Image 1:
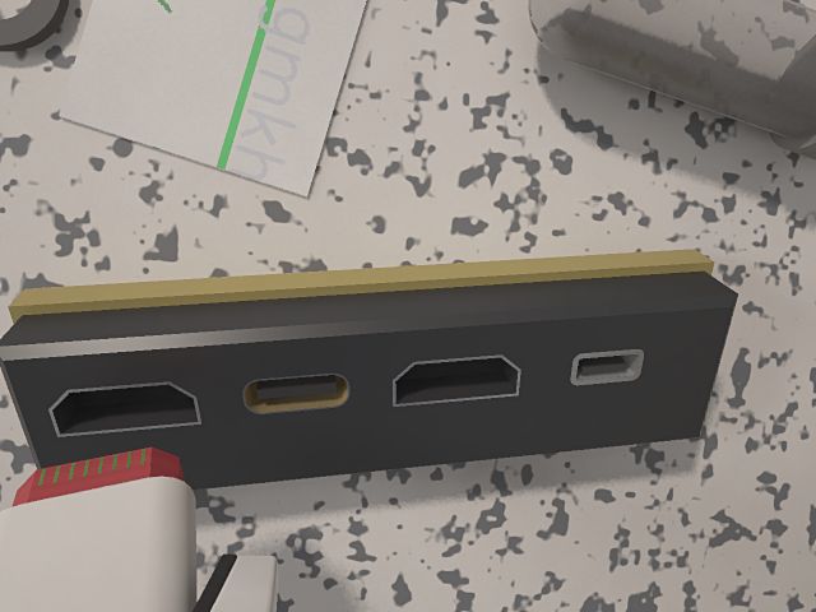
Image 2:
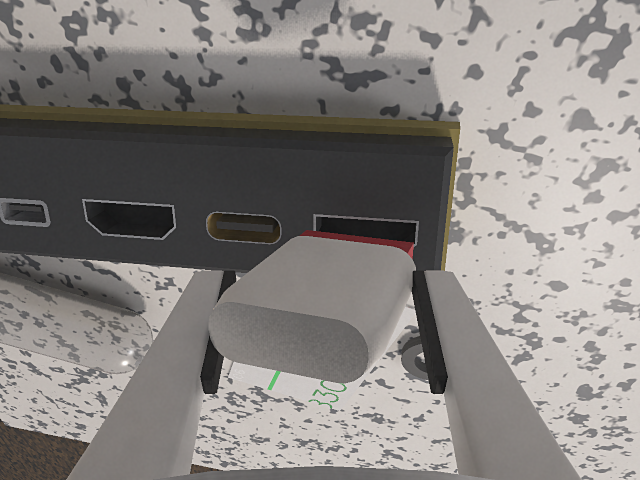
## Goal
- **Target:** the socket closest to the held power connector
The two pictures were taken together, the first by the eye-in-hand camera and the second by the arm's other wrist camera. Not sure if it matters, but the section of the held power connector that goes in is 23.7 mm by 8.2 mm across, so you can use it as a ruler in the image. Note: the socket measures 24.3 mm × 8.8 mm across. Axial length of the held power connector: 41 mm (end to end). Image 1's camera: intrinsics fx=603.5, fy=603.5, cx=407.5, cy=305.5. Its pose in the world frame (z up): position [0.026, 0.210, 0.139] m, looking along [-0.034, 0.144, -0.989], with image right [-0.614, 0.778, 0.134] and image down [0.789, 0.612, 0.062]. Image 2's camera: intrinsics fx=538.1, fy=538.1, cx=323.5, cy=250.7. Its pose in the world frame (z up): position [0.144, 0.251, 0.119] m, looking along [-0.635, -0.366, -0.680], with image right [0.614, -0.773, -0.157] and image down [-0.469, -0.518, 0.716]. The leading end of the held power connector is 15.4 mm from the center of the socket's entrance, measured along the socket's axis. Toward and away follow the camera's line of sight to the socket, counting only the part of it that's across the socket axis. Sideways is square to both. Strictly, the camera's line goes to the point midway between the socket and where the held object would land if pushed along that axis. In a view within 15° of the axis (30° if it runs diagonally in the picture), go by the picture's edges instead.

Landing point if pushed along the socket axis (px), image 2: [365, 228]
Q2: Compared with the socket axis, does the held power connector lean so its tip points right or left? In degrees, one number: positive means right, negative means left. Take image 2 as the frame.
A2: 10
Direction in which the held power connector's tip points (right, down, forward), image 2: [0.32, -0.31, 0.89]
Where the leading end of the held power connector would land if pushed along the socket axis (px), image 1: [127, 417]
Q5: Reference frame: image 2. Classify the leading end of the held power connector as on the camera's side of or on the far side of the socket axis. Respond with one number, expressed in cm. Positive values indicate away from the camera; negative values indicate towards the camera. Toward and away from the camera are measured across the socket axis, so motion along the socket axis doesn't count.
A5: -0.2
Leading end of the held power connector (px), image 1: [102, 475]
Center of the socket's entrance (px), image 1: [125, 408]
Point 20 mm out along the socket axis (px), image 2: [355, 271]
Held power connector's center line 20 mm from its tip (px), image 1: [84, 583]
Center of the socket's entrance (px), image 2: [364, 236]
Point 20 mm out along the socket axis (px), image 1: [89, 486]
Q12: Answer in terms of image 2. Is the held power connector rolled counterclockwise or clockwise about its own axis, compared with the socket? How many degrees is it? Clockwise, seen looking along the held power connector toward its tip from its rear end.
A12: 0°
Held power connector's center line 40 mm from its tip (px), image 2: [288, 337]
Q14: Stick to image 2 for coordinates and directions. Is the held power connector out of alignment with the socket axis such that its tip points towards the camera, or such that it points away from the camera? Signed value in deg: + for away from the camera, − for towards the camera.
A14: 2
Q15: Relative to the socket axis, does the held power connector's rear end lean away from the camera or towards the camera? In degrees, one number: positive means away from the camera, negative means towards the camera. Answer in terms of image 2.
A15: -2
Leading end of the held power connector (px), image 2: [358, 253]
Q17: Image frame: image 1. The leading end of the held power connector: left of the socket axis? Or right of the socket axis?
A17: Right
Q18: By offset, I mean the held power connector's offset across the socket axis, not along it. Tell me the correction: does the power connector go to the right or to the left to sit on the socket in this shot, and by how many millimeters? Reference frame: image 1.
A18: To the left, 1 millimeter
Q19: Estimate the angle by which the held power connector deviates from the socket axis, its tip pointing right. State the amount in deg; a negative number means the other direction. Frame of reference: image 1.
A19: -10
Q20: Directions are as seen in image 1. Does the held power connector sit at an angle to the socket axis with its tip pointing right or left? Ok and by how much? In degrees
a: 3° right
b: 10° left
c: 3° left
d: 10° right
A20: b
